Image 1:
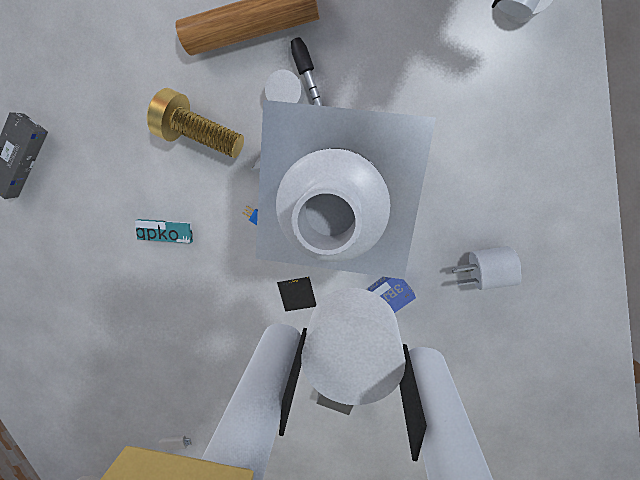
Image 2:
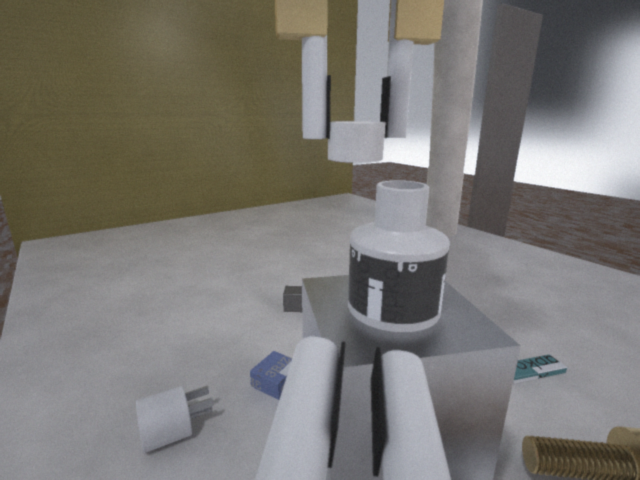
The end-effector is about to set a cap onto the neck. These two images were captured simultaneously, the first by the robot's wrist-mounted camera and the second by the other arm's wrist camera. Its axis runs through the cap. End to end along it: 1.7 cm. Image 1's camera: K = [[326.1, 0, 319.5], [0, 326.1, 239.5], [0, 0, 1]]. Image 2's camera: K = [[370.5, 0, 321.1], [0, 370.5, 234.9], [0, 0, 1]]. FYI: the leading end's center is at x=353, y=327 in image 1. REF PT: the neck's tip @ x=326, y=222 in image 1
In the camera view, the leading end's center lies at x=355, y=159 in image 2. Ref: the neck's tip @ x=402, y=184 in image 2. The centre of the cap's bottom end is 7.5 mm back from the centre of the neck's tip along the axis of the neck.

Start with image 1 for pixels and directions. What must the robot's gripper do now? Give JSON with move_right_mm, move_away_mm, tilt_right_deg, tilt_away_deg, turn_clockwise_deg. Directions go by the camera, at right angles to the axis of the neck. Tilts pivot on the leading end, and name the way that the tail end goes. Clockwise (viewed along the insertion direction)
{"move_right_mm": -12.8, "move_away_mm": -30.8, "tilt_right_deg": 0, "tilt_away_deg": 0, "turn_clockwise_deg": 0}
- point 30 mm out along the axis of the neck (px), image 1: x=314, y=253
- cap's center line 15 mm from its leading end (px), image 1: x=352, y=356
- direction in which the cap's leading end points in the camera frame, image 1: [0.11, -0.28, 0.95]
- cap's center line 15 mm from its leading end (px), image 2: x=356, y=127
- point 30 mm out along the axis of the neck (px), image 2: x=408, y=111
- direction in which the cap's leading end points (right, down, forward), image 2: [-0.01, 0.95, 0.32]
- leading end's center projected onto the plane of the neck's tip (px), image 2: x=354, y=174
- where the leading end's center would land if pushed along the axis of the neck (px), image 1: x=353, y=315
